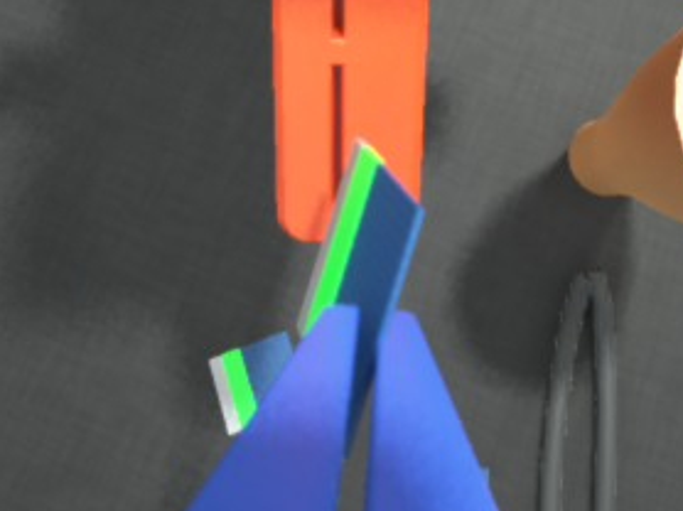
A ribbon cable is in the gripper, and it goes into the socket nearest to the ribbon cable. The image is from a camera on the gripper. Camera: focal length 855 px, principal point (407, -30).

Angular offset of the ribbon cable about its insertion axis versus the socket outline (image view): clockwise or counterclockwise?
clockwise

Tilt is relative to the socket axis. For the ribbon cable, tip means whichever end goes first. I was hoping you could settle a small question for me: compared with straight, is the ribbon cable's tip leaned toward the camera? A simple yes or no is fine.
No

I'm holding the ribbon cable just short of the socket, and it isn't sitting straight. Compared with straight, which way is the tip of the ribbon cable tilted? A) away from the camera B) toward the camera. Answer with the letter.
A

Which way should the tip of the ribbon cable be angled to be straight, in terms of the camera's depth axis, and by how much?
Toward the camera, 18°

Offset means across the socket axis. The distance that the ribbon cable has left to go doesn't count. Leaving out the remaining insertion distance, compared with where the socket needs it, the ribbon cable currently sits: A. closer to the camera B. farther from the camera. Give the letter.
B

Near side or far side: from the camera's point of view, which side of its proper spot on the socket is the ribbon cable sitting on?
Far side

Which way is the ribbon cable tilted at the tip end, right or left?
Left

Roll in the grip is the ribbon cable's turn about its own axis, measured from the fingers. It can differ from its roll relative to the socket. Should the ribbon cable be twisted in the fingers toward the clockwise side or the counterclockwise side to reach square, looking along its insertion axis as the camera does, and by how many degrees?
the counterclockwise side, 12 degrees
